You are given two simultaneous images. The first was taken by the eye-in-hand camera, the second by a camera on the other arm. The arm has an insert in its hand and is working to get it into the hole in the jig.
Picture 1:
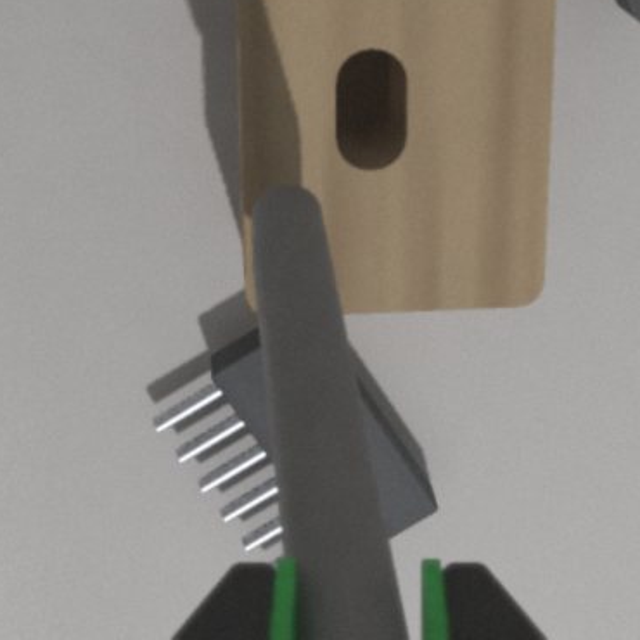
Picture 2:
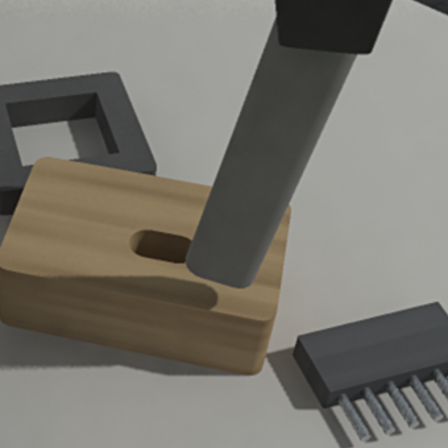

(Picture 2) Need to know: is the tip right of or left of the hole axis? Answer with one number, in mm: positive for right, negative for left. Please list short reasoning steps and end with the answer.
Tip at [219, 268], hole at [163, 246]
Gap along the axis ≈ 7.2 mm
Pushed straight in, it lands at [215, 294]
Its miss has a component of 58.8 px right
Scale that way ≈ 5.22 px/mm
Offset = 58.8 / 5.22 = 11.3 mm
Final answer: +11.3
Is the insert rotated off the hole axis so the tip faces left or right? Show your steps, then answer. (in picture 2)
Tip at [219, 268]
30 mm back along its center line: [269, 150]
If it were straight, that would be at [242, 145]
The difference has a component of 26.8 px right
At about 6.2 px/mm, that's 26.8 / 6.2 = 4.3 mm
Its rear end leans asin(4.3 / 30) = 8° that way, so its tip points left
Final answer: Left
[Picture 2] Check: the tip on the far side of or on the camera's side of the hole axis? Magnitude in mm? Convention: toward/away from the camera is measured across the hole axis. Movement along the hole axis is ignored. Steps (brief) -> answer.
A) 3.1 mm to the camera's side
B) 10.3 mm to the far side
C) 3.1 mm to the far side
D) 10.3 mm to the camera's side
Picture 2: tip at [219, 268], hole at [163, 246]
Picture 1: tip at [287, 240], hole at [371, 110]
Let g be the gap along the axis, d the offset away from picture 2's camera, and s the offset to the right in picture 2
s ≈ 11.3 mm
In picture 2 it looks -2.8 mm out along the axis: 0.69 g + 0.72 d - 0.03 s = -2.8
In picture 1 it looks -13.4 mm across the axis (right is positive): 0.95 d - 0.32 s = -13.4
Solving: g = 7.2 mm, d = -10.3 mm
Final answer: D
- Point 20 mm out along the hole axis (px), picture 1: [395, 168]
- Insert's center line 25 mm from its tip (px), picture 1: [308, 376]
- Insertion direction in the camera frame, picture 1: [-0.10, -0.29, 0.95]
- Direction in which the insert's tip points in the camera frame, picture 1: [-0.11, -0.43, 0.90]
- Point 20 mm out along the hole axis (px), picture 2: [172, 171]
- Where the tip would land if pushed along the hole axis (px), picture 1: [283, 217]
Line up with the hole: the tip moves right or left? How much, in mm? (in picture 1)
12.3 mm right
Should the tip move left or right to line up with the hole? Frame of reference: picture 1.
Right
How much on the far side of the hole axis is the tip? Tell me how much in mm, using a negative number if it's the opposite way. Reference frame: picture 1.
+9.0
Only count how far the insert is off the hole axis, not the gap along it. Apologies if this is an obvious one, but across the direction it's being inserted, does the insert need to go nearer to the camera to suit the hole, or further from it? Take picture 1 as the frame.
nearer
